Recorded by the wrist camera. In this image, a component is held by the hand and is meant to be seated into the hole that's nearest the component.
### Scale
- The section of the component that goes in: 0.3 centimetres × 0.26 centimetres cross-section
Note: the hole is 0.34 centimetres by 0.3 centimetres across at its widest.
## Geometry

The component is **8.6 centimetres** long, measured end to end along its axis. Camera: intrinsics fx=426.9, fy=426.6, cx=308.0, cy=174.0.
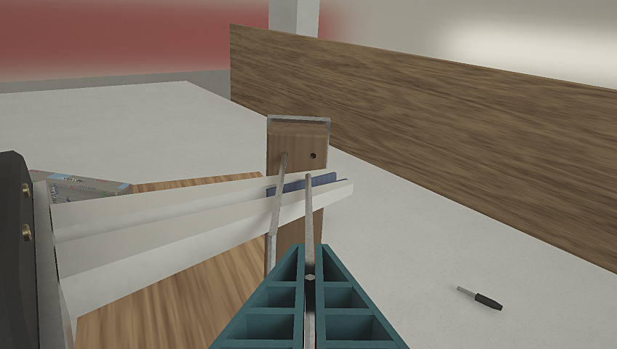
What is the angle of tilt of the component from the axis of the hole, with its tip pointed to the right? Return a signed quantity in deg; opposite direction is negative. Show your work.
Tip at (308, 175)
50 mm back along its center line: (309, 224)
If it were straight, that would be at (308, 232)
The difference has a component of 1.2 px to the right
At about 2.93 px/mm, that's 1.2 / 2.93 = 0.4 mm
Its rear end leans asin(0.4 / 50) = 0° that way
Answer: 0
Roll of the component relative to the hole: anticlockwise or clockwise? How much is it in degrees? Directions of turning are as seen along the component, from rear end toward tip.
Can't tell exactly from this view: probably between 30° clockwise and 12° anticlockwise. A closer look or another angle would help.
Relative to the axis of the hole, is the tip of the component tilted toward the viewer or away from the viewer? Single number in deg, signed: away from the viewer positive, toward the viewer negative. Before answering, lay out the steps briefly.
Tip at (308, 175)
50 mm back along its center line: (309, 224)
If it were straight, that would be at (308, 232)
The difference has a component of 8.0 px toward the viewer
At about 2.56 px/mm, that's 8.0 / 2.56 = 3.1 mm
Its rear end leans asin(3.1 / 50) = 4° that way, so its tip points away from the viewer
Answer: +4
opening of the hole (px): (313, 155)
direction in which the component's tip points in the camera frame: [-0.01, -0.33, 0.94]
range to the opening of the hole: 21.7 cm
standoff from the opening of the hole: 26.9 mm
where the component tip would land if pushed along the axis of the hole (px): (308, 155)
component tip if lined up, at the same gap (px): (313, 176)
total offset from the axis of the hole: 2.4 mm
